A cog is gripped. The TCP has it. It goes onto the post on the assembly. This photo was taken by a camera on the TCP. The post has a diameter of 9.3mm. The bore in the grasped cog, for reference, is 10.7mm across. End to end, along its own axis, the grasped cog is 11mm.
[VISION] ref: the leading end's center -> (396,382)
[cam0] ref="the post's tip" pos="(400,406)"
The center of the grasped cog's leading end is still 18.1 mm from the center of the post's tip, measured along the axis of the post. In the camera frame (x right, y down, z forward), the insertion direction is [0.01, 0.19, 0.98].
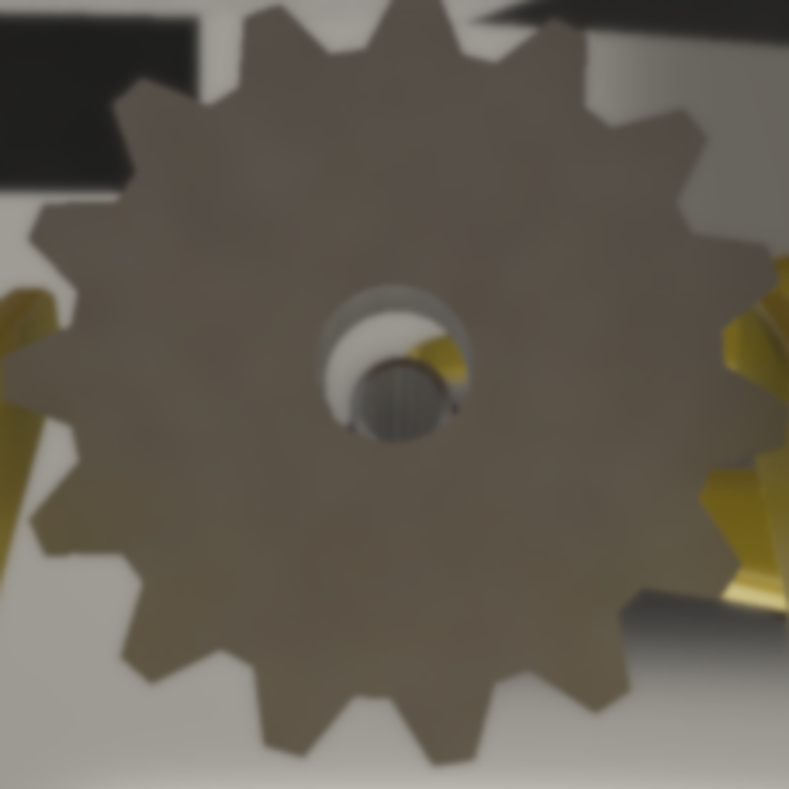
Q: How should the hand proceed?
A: It's lined up and straight, so push it straight on.
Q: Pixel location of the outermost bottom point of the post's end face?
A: (400,446)
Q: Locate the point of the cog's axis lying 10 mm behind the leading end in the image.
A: (394,365)
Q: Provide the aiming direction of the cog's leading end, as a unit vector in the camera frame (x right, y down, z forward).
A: [0.01, 0.19, 0.98]
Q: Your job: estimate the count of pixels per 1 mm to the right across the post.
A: 11.4
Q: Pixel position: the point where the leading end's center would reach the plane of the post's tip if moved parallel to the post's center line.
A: (400,406)
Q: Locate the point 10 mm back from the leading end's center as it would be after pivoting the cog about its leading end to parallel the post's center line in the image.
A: (394,365)
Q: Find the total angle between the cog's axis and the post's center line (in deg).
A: 0.0
